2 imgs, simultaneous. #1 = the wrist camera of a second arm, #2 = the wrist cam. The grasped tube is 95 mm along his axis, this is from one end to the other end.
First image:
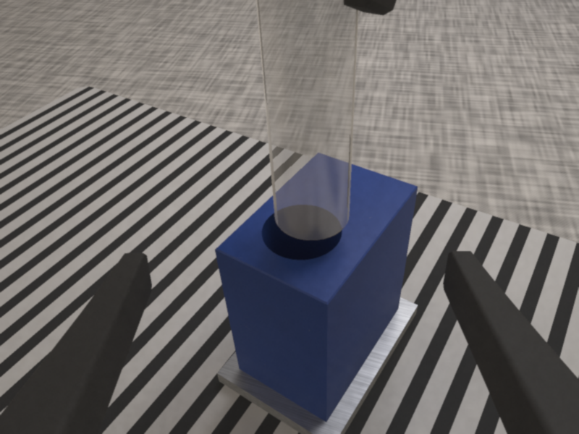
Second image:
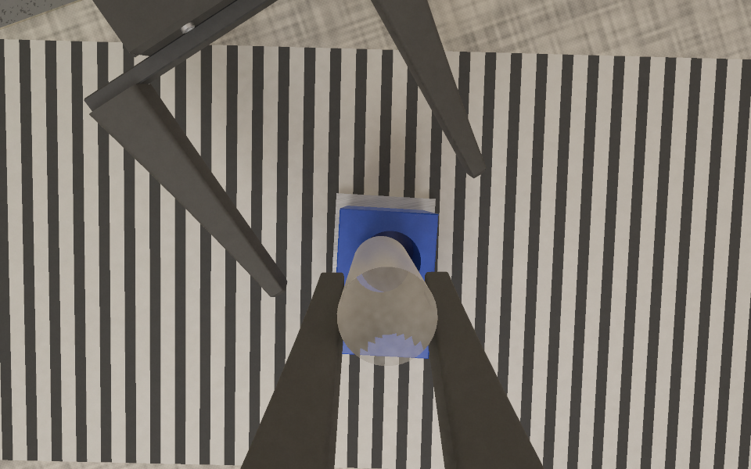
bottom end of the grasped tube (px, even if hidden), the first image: (311, 216)
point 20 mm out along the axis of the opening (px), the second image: (391, 268)
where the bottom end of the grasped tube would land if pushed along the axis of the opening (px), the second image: (380, 261)
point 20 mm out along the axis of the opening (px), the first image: (299, 180)
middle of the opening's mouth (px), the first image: (301, 230)
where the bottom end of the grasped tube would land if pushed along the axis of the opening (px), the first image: (312, 234)
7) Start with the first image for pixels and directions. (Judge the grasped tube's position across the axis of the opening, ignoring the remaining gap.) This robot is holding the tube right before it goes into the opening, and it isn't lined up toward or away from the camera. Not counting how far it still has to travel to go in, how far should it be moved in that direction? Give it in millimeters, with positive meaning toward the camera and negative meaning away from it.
-1.9 mm
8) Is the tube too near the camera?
Yes
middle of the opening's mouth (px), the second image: (390, 261)
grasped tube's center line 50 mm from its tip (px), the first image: (308, 59)
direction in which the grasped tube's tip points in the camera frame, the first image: [0.04, 0.74, 0.67]
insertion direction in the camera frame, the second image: [0.00, -0.07, 1.00]
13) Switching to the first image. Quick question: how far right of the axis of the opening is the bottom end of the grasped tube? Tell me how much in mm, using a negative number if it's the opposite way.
+3.3
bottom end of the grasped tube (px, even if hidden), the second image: (381, 263)
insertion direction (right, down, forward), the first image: [0.04, 0.74, 0.67]
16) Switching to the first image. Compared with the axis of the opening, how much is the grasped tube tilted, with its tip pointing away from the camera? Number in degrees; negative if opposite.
0
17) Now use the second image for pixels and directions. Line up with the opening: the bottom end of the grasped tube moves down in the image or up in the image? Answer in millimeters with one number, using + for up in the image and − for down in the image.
0.0
